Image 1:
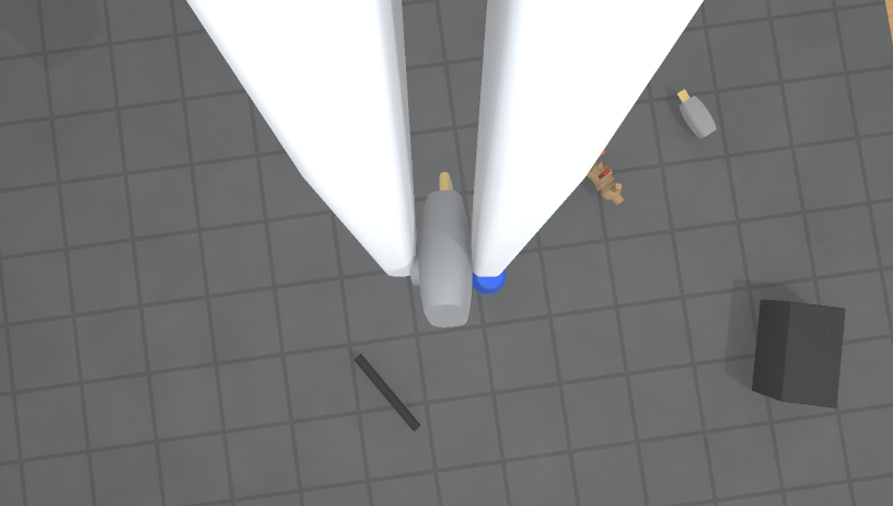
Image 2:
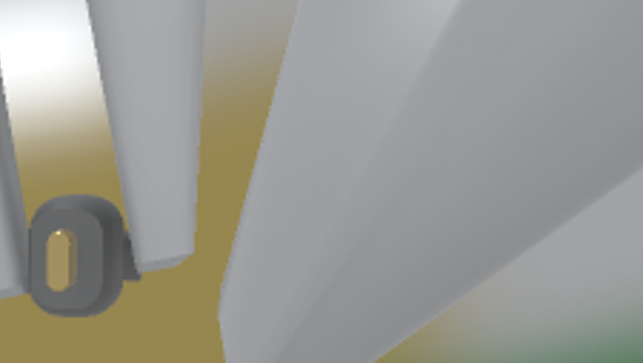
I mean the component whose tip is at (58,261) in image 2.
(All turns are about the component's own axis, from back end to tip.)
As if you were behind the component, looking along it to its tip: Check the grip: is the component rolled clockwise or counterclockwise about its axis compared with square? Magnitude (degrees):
counterclockwise, 11°
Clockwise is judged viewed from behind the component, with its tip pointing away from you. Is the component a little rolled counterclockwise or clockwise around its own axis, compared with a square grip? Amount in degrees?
counterclockwise, 11°
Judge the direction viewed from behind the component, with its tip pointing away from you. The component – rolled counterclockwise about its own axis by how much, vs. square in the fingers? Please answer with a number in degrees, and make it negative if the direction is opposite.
11
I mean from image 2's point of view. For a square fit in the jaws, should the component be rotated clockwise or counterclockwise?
counterclockwise
